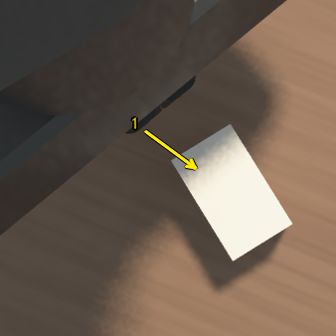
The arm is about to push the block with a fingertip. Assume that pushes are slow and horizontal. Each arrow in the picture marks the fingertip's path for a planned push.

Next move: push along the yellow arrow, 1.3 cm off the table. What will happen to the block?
It slides along with almost no turn.
